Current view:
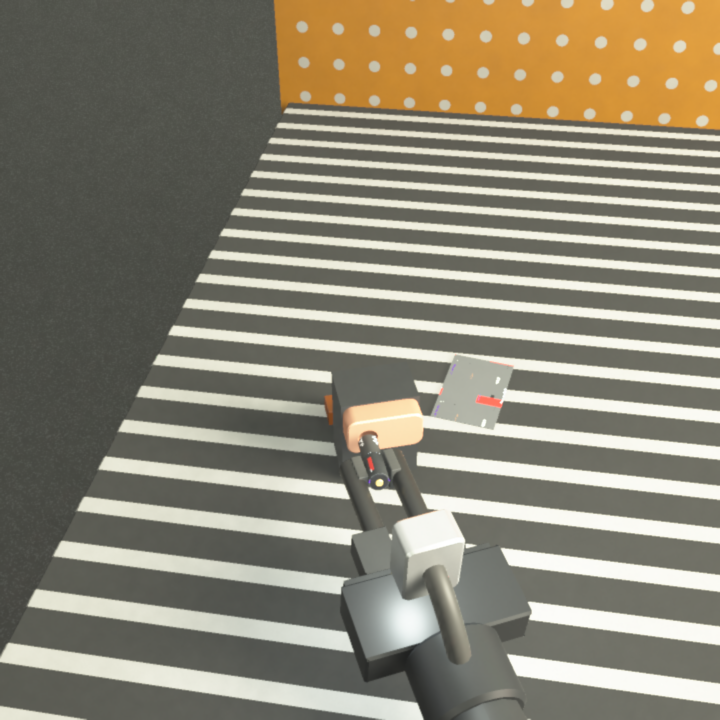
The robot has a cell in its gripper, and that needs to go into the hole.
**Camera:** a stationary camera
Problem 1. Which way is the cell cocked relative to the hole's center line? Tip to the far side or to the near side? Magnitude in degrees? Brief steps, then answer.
If it were straight, the cell would be seen about 46° from end-on
It's seen about 34° from end-on
Its back end leans 46 - 34 = 12° to the near side, so its tip points to the far side
So: Far side, 12 deg

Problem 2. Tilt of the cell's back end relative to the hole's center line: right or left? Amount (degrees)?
0 deg

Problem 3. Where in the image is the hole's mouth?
[368, 437]

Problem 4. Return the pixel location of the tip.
[367, 442]

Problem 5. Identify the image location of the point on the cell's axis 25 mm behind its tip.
[373, 461]

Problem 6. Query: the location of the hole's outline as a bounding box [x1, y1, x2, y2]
[358, 430, 377, 445]

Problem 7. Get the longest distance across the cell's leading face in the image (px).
20 px

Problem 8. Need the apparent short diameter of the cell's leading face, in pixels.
16 px

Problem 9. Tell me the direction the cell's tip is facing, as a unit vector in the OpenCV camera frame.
[-0.15, -0.46, 0.87]

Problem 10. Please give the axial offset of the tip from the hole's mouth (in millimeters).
5.1 mm

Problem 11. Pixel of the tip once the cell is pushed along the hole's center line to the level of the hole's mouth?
[366, 437]
